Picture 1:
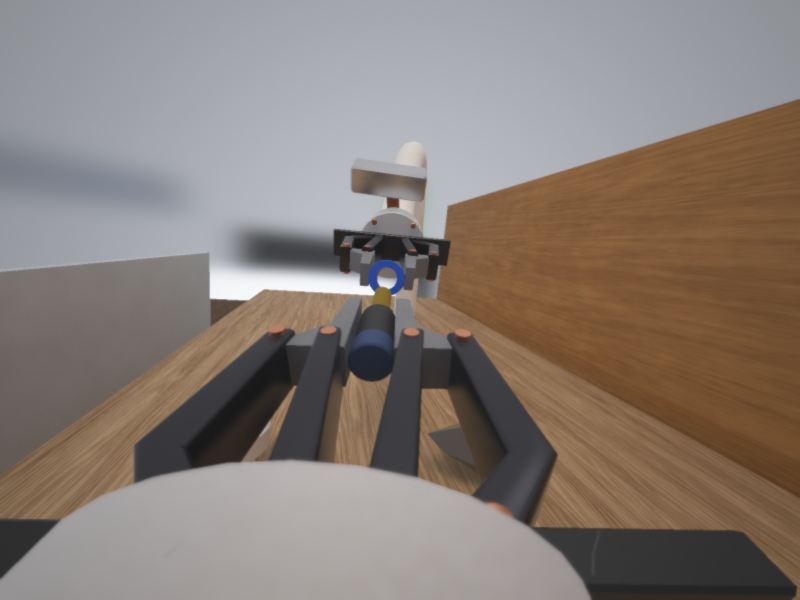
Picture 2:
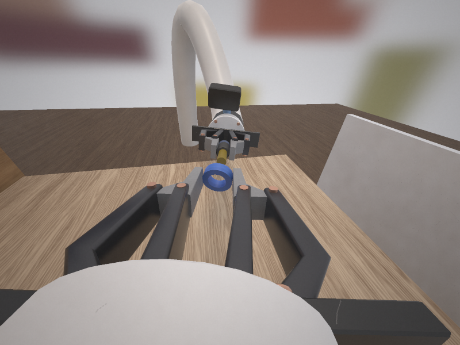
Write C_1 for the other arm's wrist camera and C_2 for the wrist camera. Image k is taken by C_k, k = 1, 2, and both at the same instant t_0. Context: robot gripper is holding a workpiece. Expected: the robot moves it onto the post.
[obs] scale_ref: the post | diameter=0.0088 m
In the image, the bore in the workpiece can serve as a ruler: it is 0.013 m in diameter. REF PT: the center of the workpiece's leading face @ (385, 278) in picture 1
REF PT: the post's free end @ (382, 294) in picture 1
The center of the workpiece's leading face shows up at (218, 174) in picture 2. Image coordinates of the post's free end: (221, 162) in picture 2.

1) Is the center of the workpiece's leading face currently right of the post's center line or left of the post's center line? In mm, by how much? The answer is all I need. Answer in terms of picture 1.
right, 0.2 mm

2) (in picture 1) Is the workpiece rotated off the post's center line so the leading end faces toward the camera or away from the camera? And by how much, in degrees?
toward, 18.1°

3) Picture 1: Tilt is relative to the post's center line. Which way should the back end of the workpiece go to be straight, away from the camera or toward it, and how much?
Toward the camera, 18.1 degrees.

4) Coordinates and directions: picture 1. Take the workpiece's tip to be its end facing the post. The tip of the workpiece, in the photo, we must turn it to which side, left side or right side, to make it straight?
right
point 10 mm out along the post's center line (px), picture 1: (383, 288)
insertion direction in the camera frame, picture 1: [0.00, 0.37, -0.93]
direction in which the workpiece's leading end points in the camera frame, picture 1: [-0.09, 0.04, -1.00]
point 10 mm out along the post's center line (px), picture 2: (220, 166)
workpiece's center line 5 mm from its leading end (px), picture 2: (217, 178)
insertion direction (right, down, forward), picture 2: [0.01, -0.39, 0.92]
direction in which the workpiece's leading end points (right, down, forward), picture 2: [0.14, -0.66, 0.74]
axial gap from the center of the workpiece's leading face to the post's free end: 26.9 mm
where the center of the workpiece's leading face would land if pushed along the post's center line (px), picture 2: (221, 161)
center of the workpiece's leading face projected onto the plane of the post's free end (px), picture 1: (383, 294)
